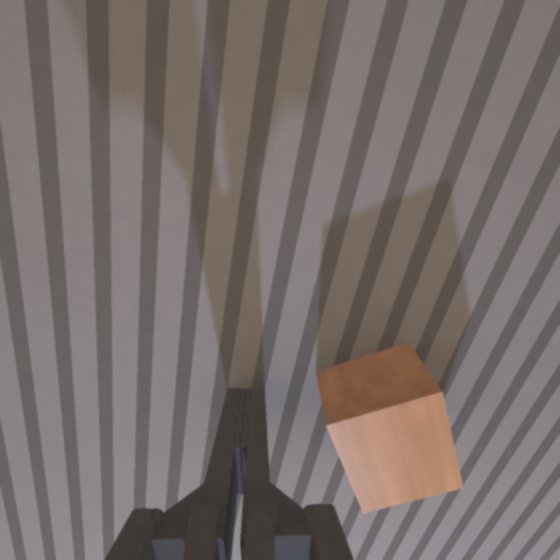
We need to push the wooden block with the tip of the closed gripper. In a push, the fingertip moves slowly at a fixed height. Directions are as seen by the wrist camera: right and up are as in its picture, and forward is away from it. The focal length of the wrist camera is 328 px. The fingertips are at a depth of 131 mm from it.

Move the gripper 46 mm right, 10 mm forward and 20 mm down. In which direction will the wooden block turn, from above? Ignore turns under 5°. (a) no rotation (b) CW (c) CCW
c
